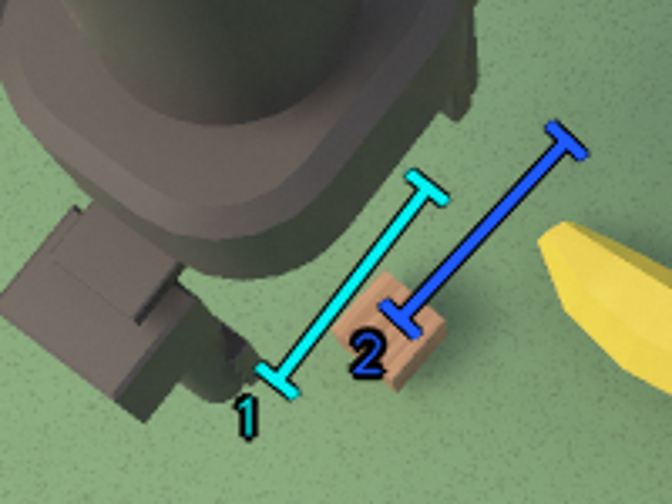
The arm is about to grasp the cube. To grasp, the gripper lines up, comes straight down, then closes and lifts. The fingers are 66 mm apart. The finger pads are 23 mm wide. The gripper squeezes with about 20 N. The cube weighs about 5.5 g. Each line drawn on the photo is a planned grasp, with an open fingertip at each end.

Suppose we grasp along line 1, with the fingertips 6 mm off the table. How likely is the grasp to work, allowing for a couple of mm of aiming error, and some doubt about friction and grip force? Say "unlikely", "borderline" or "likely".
likely
